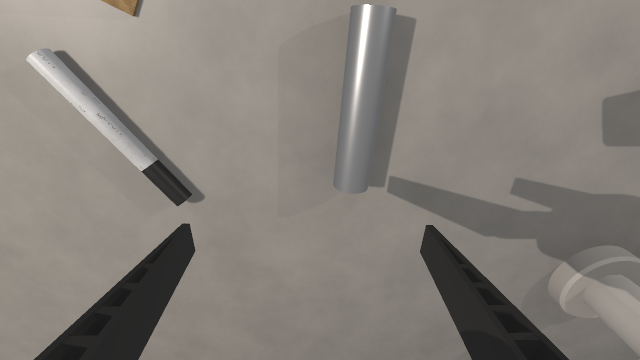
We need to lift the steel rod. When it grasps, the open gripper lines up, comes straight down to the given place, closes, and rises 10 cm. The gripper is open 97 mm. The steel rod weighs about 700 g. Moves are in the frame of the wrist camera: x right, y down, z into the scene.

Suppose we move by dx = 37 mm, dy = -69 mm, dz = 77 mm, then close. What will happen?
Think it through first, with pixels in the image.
Open fingertips: [297, 114] and [435, 117]
Their height above the table: 33 mm
Way in: clear.
Between the pads: nothing. They close 3 mm short of it.
Answer: The fingers miss it, and close on air.

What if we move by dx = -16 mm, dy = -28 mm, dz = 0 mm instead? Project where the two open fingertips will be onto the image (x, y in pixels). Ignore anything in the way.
[155, 169] and [386, 172]

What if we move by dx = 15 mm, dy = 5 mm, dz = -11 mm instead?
[218, 256] and [470, 257]

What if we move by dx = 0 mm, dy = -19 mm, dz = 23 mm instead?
[214, 189] and [405, 192]
